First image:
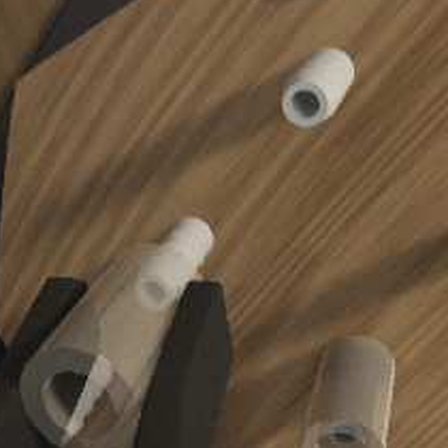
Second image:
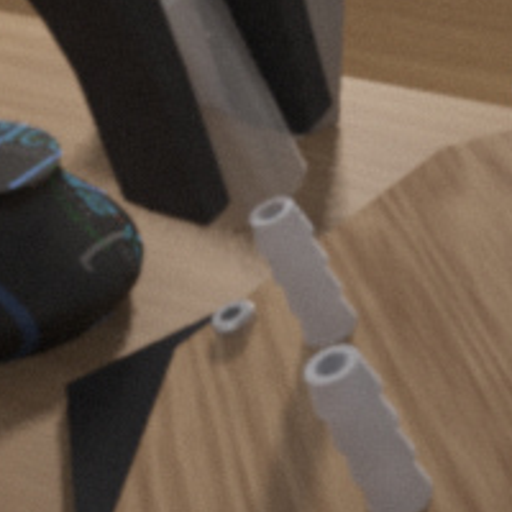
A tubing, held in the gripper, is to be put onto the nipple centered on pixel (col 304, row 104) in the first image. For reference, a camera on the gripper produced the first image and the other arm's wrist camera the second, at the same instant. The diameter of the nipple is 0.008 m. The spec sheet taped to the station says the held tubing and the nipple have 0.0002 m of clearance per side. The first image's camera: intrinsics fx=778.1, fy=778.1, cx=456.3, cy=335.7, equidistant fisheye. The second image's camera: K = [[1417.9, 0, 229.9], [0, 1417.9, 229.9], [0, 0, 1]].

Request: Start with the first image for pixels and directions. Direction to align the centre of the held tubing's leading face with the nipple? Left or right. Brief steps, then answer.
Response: Leading end at [156, 292], nipple at [304, 104]
Gap along the axis ≈ 16.7 mm
Pushed straight on, it lands at [194, 238]
Its miss has a component of 124.8 px left
Scale that way ≈ 6.88 px/mm
Offset = 124.8 / 6.88 = 18.1 mm
=> Right
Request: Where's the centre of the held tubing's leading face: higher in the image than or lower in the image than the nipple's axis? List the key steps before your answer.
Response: Leading end at [156, 292], nipple at [304, 104]
Gap along the axis ≈ 16.7 mm
Pushed straight on, it lands at [194, 238]
Its miss has a component of 130.3 px down in the image
Scale that way ≈ 6.8 px/mm
Offset = 130.3 / 6.8 = 19.2 mm
=> Lower
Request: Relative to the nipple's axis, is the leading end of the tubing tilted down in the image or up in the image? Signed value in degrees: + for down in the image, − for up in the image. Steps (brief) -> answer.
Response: Leading end at [156, 292]
20 mm back along its center line: [97, 377]
If it were straight, that would be at [98, 381]
The difference has a component of 4.0 px up in the image
At about 8.04 px/mm, that's 4.0 / 8.04 = 0.5 mm
Its back end leans asin(0.5 / 20) = 1° that way, so its leading end points down in the image
=> 1
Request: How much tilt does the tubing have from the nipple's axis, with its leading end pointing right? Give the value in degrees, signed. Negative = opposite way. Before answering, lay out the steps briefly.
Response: Leading end at [156, 292]
20 mm back along its center line: [97, 377]
If it were straight, that would be at [98, 381]
The difference has a component of 0.9 px right
At about 8.08 px/mm, that's 0.9 / 8.08 = 0.1 mm
Its back end leans asin(0.1 / 20) = 0° that way
=> 0
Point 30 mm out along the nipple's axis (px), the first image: [248, 182]
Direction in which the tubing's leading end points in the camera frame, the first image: [0.00, -0.50, 0.87]
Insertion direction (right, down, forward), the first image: [0.01, -0.52, 0.85]
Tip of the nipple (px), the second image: [271, 211]
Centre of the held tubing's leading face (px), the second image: [250, 193]
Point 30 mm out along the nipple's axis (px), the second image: [172, 17]
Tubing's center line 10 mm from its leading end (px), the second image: [210, 119]
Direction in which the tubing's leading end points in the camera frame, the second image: [0.43, 0.79, 0.44]
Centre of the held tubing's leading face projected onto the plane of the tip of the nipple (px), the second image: [309, 308]
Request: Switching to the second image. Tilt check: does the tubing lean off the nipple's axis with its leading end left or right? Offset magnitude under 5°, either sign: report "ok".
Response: ok
